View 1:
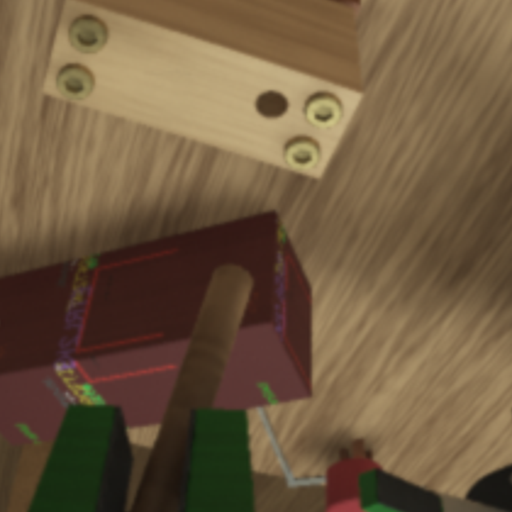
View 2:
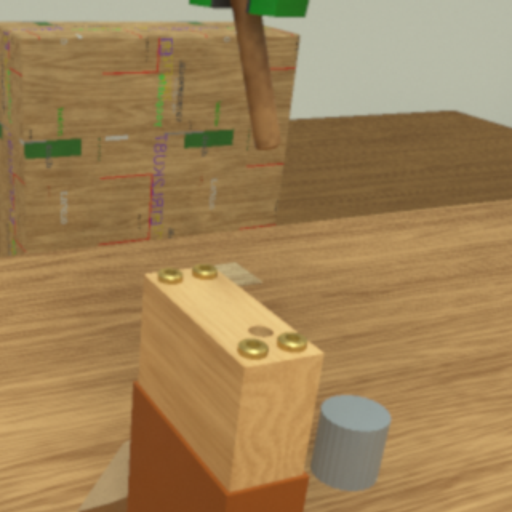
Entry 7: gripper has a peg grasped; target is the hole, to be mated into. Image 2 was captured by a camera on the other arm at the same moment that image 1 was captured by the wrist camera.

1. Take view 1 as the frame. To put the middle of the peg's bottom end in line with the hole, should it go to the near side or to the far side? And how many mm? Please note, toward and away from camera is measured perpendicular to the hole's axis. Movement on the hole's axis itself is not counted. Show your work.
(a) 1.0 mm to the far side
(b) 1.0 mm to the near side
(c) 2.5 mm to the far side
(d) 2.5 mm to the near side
View 1: tip at [234, 274], hole at [271, 104]
View 2: tip at [268, 147], hole at [260, 331]
Let g be the gap along the axis, d the offset away from view 1's camera, and s the offset to the right in view 1
s ≈ -3.8 mm
In view 1 it looks 24.0 mm out along the axis: 0.55 g + 0.83 d + 0.02 s = 24.0
In view 2 it looks 38.7 mm out along the axis: 0.9 g - 0.33 d - 0.28 s = 38.7
Solving: g = 42.2 mm, d = 1.0 mm
Answer: b
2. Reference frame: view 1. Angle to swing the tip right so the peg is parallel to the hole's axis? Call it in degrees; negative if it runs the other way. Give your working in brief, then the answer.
Tip at [234, 274]
30 mm back along its center line: [169, 466]
If it were straight, that would be at [219, 453]
The difference has a component of 50.5 px left
At about 8.33 px/mm, that's 50.5 / 8.33 = 6.1 mm
Its back end leans asin(6.1 / 30) = 12° that way, so its tip points right
Answer: -12
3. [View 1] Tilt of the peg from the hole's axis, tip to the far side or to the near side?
near side
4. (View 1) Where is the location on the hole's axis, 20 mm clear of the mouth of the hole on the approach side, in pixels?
[267, 174]
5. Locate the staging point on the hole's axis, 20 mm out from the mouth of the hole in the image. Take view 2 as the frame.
[271, 250]
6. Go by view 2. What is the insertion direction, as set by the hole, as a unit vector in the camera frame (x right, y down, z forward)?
[-0.05, 0.87, 0.50]
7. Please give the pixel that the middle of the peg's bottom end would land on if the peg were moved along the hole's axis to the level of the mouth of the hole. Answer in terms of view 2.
[246, 326]
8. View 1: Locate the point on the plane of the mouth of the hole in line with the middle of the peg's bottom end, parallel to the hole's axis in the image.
[250, 107]
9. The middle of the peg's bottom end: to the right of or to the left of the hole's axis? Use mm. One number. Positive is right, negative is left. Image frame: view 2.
-3.5
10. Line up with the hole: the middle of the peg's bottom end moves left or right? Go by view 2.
right
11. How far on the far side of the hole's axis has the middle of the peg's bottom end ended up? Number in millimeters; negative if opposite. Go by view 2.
1.8
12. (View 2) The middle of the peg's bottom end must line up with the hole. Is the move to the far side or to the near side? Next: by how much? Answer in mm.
1.8 mm to the near side
